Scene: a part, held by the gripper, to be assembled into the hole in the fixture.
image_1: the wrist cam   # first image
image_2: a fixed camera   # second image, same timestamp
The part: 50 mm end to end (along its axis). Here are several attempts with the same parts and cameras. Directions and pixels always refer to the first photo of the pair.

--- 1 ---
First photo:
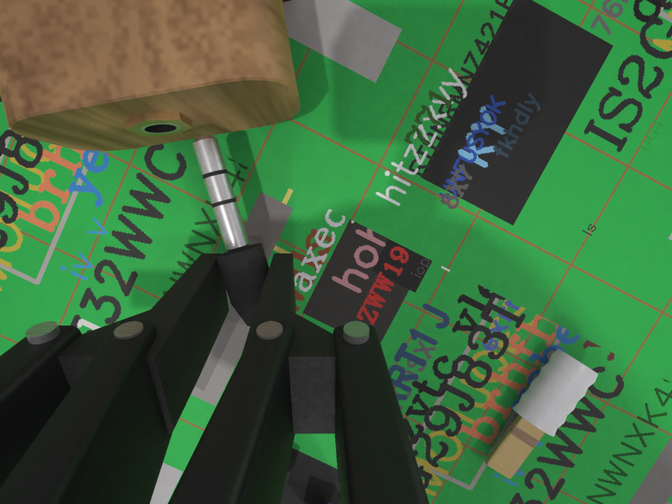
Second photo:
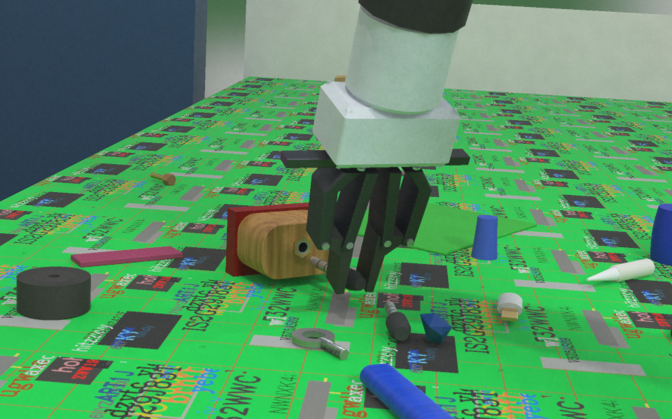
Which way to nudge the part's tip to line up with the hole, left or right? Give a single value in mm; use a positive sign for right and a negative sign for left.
-9.2

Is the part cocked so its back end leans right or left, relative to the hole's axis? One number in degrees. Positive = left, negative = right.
-6

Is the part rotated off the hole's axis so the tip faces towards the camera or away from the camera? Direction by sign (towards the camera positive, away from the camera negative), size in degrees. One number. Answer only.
1

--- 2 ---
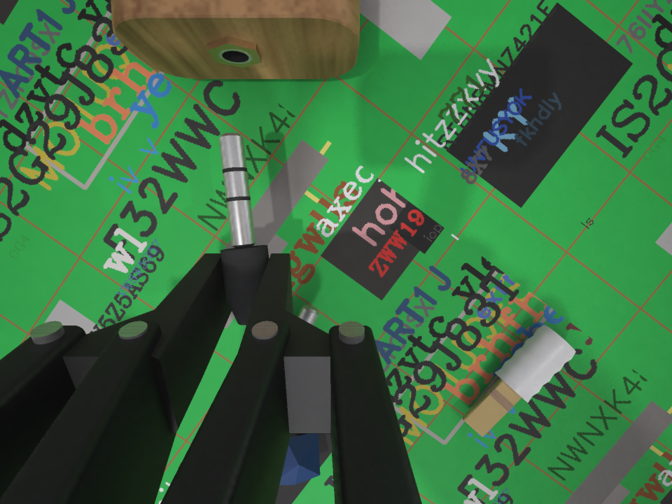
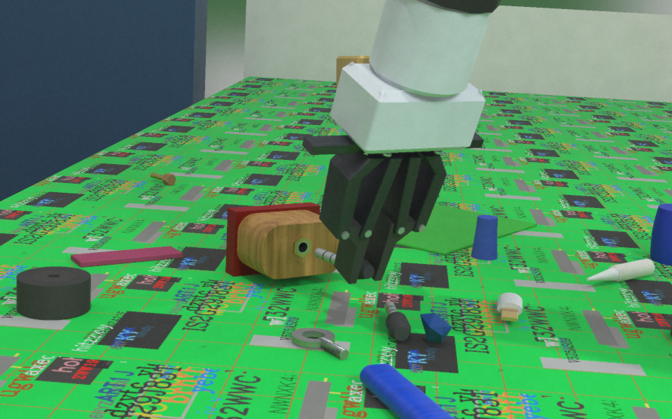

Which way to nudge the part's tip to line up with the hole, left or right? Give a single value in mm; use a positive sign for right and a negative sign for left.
1.7

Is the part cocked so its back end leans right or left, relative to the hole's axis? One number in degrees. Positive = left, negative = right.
-5

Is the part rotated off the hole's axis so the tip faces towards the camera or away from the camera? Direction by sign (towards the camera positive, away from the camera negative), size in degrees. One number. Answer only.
-2

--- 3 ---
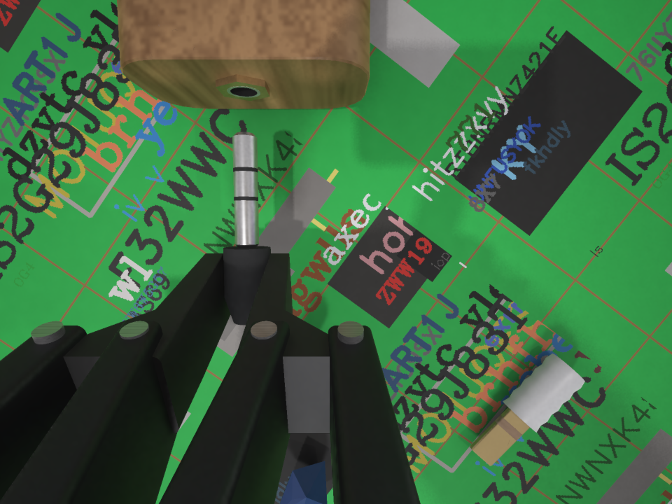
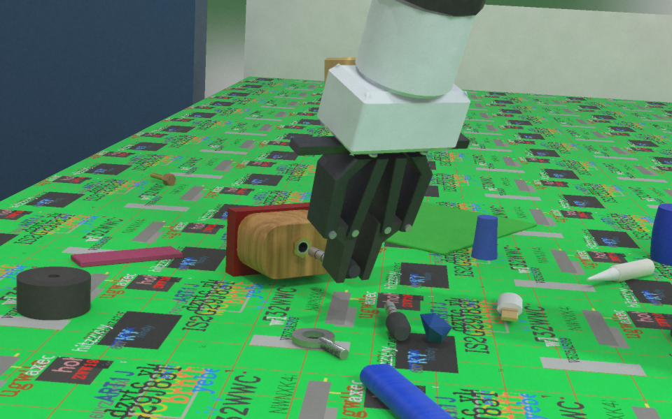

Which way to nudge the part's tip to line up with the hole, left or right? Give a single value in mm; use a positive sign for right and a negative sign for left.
0.0

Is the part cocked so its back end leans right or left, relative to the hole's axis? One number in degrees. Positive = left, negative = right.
0

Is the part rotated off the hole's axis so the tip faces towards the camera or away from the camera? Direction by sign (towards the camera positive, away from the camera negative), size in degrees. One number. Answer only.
0

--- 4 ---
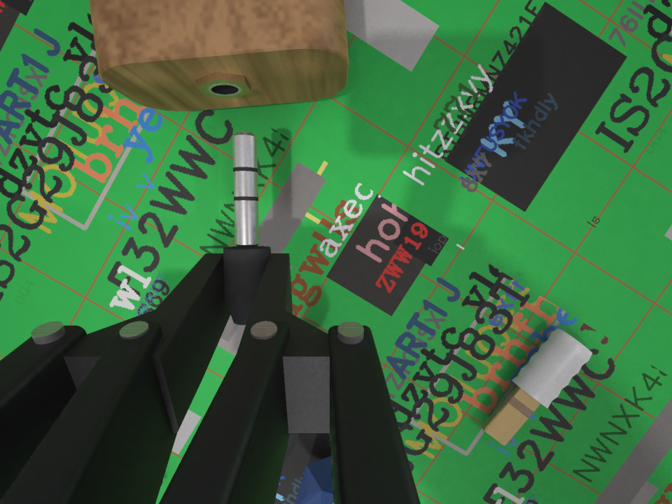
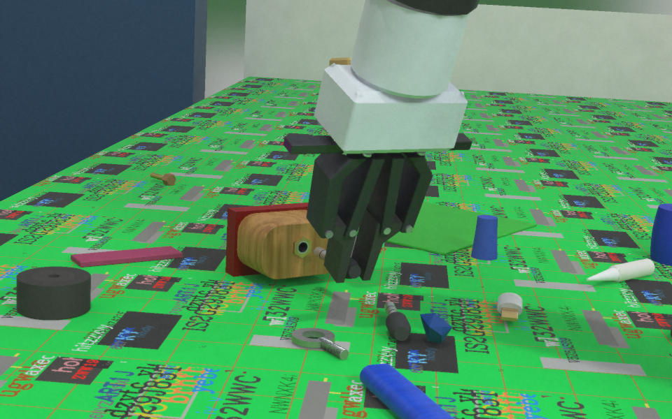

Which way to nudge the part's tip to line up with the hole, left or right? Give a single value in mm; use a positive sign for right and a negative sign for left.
-3.9

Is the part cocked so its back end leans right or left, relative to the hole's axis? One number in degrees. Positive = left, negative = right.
5

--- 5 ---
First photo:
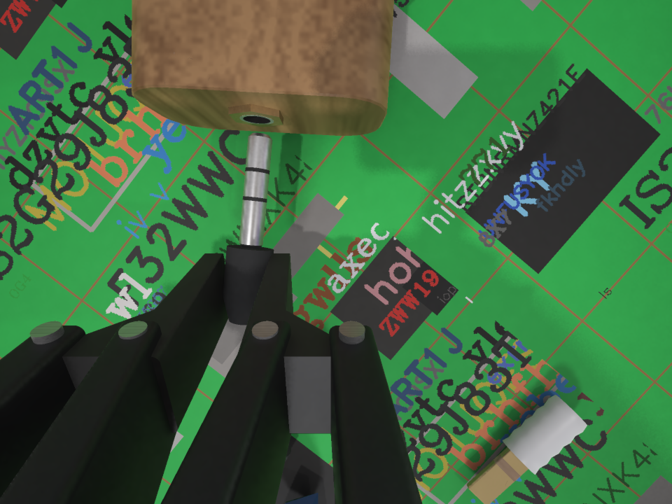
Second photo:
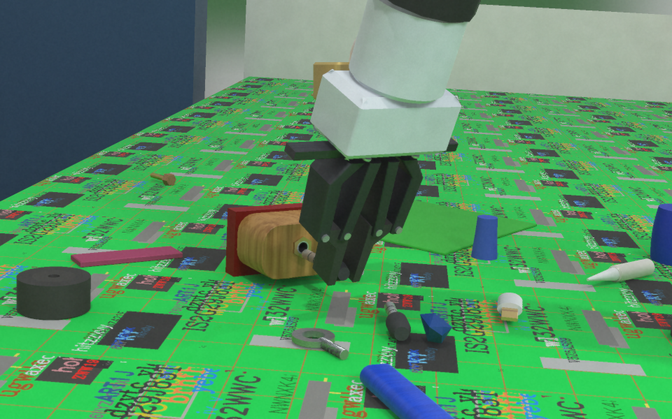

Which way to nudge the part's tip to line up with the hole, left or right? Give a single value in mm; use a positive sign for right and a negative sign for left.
-1.1

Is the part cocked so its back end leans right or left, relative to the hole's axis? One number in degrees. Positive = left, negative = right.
3
